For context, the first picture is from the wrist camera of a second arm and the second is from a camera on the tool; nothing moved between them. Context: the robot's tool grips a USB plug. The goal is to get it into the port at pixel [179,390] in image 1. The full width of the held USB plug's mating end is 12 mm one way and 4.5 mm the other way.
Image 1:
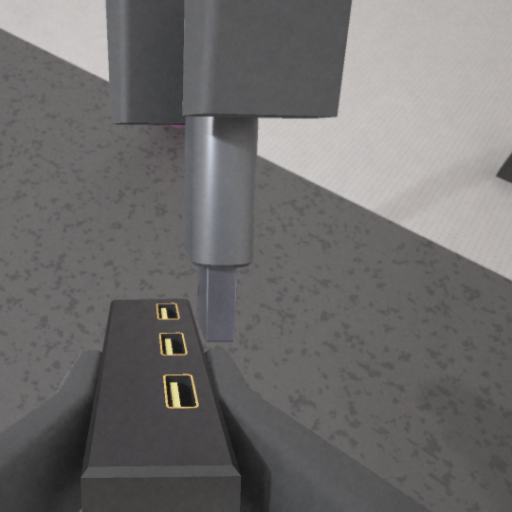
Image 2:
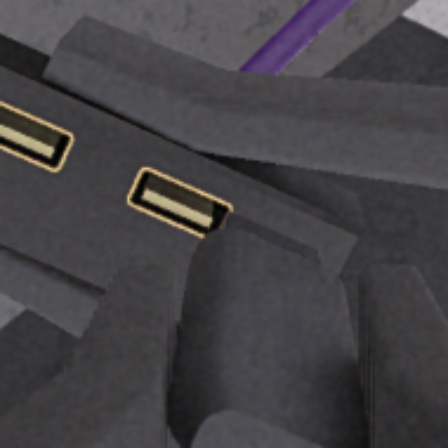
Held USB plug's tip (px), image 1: (214,329)
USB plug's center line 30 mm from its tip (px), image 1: (218,139)
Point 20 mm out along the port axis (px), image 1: (180,287)
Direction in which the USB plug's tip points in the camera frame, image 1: [0.01, 0.98, 0.21]
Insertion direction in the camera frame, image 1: [0.02, 0.97, 0.24]
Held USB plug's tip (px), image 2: (266,246)
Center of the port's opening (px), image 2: (179,204)
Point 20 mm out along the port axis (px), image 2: (172,260)
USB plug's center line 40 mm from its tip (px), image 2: (267,396)
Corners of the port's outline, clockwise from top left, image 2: (144,168), (231,207), (215,240), (128,201)
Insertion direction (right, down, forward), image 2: [0.02, -0.22, 0.98]
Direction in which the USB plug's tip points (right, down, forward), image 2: [0.04, -0.20, 0.98]
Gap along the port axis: 15.9 mm
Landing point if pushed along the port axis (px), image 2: (263,203)
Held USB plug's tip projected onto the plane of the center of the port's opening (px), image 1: (212,417)

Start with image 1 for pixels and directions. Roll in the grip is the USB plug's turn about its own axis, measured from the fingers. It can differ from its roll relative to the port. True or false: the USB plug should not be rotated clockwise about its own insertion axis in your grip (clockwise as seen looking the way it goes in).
True

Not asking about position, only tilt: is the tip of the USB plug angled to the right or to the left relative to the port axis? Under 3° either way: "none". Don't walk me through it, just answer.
none

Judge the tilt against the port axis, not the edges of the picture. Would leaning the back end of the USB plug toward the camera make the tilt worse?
No

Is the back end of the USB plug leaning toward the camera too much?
No

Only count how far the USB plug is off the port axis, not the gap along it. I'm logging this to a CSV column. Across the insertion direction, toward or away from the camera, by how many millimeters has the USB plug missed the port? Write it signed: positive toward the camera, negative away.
9.3

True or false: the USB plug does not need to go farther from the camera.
False

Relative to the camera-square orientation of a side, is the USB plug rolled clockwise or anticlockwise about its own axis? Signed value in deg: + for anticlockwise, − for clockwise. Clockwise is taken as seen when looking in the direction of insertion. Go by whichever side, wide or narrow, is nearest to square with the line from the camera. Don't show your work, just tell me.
9.1

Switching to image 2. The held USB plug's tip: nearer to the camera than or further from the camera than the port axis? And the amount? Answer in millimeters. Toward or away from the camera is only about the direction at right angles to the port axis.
Nearer, 0.6 mm

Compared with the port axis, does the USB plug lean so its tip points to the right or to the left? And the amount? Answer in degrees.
Right, 1.2°
